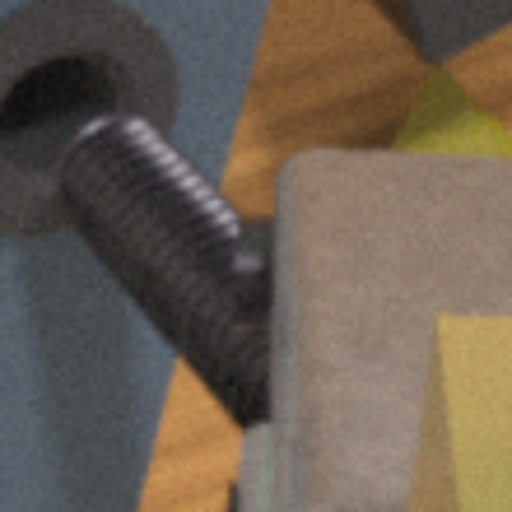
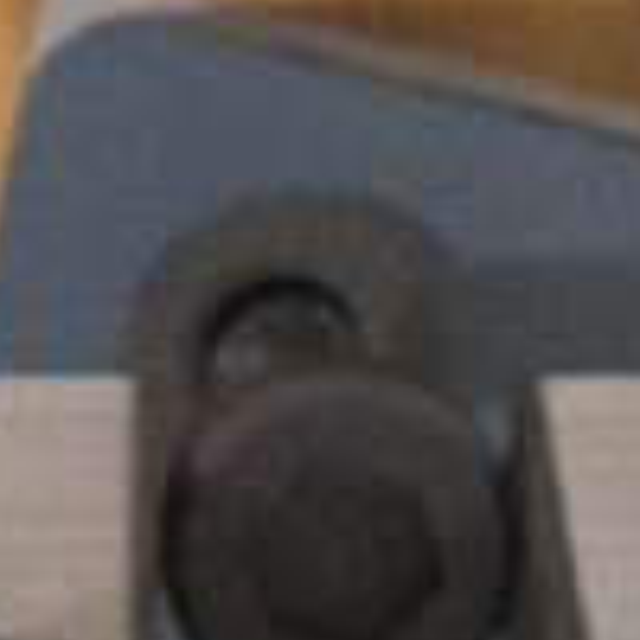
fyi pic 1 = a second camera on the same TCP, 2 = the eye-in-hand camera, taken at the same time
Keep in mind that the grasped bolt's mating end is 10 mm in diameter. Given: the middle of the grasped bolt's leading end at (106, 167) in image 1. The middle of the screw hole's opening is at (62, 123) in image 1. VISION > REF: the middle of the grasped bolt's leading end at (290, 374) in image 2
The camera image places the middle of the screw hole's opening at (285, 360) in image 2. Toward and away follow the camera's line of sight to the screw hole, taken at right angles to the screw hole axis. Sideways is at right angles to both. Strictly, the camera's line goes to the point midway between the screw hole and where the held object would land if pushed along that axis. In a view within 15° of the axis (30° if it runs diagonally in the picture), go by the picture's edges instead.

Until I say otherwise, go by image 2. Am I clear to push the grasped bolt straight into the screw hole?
Yes. It's lined up and straight, so guide it straight in.
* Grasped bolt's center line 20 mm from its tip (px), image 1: (239, 316)
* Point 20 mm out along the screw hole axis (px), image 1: (182, 260)
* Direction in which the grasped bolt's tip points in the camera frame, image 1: [-0.52, -0.58, 0.63]
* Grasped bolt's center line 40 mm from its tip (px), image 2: (341, 546)
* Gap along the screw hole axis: 7 mm
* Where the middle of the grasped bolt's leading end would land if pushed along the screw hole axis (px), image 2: (284, 354)
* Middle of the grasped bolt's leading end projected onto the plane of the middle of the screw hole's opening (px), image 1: (66, 122)
